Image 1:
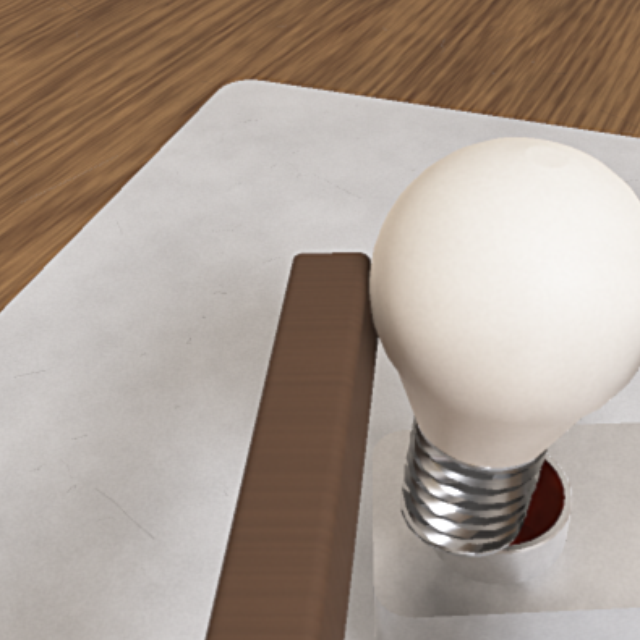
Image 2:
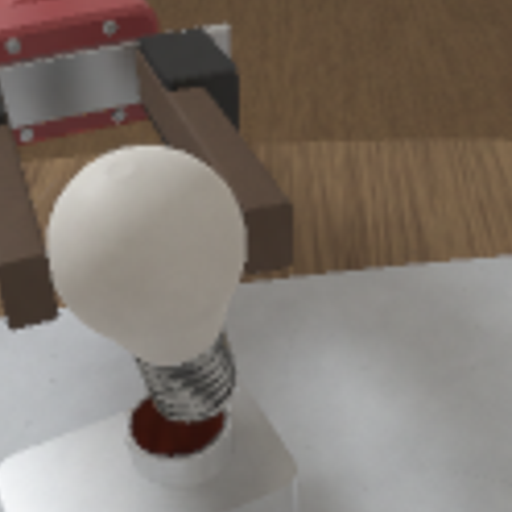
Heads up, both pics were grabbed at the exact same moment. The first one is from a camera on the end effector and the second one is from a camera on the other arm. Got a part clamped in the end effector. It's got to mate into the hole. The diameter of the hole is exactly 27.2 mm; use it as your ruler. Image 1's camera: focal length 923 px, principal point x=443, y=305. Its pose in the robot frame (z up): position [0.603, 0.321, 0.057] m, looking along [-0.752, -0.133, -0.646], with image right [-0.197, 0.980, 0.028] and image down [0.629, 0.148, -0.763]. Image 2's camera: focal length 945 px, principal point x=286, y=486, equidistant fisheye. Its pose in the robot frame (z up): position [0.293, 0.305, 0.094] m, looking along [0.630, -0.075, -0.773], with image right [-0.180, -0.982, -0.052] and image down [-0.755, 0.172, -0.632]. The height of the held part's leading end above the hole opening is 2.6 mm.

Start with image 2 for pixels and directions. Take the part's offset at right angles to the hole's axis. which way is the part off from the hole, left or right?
right

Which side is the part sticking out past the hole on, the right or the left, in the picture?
right

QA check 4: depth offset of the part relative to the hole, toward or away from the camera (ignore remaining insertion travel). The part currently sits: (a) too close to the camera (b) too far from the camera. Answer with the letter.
b

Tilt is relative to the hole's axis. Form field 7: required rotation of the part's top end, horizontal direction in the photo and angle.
Right, 6.3°

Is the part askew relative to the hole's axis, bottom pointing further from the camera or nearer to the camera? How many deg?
4.9 degrees further
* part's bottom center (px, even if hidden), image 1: x=461, y=508
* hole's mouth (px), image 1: x=500, y=490
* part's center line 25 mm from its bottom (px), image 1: x=483, y=419
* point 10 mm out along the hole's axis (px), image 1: x=503, y=459
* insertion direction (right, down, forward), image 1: [-0.03, 0.76, 0.65]
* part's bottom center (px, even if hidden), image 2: x=195, y=389
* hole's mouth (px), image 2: x=176, y=420
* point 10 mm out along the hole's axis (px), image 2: x=171, y=395
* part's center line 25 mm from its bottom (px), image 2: x=175, y=330
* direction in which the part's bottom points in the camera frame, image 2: [0.14, 0.54, 0.83]
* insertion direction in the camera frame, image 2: [0.05, 0.63, 0.77]
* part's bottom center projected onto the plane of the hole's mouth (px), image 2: x=196, y=395
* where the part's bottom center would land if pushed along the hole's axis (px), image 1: x=461, y=516

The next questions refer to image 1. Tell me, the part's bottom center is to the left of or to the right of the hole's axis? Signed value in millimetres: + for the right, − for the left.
-8

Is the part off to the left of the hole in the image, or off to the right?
It's off to the left.
